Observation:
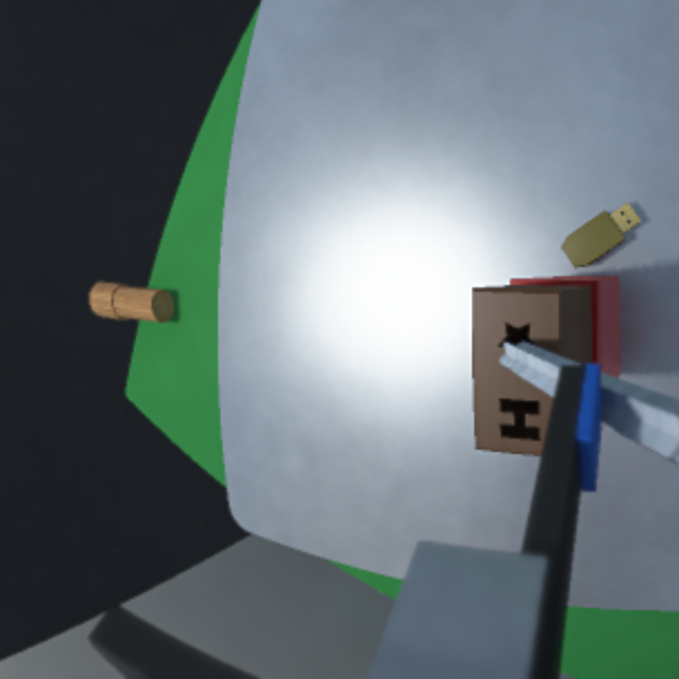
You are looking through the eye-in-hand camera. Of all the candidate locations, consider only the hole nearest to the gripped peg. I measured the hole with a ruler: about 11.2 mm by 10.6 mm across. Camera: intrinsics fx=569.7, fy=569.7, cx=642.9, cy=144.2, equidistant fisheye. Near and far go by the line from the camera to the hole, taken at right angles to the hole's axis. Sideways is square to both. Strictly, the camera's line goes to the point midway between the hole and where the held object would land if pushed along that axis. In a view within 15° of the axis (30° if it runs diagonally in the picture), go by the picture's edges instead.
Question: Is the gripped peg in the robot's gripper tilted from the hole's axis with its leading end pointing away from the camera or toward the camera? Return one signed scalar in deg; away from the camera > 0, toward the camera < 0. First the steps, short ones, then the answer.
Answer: Leading end at (514, 355)
50 mm back along its center line: (587, 392)
If it were straight, that would be at (427, 390)
The difference has a component of 128.3 px toward the camera
At about 4.94 px/mm, that's 128.3 / 4.94 = 26.0 mm
Its tail end leans asin(26.0 / 50) = 31° that way, so its leading end points away from the camera
Final answer: 31

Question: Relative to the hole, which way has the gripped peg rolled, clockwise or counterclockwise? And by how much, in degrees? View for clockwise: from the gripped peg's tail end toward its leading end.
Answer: 0 degrees

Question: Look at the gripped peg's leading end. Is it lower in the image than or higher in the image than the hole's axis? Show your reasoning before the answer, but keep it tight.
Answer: Leading end at (514, 355), hole at (517, 340)
Gap along the axis ≈ 3.7 mm
Pushed straight in, it lands at (518, 353)
Its miss has a component of 12.7 px down in the image
Scale that way ≈ 3.67 px/mm
Offset = 12.7 / 3.67 = 3.5 mm
Final answer: lower

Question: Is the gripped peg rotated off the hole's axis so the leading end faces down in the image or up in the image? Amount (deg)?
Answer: 13 degrees up
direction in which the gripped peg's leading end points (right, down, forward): [-0.47, 0.20, 0.86]
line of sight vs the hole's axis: 20 degrees
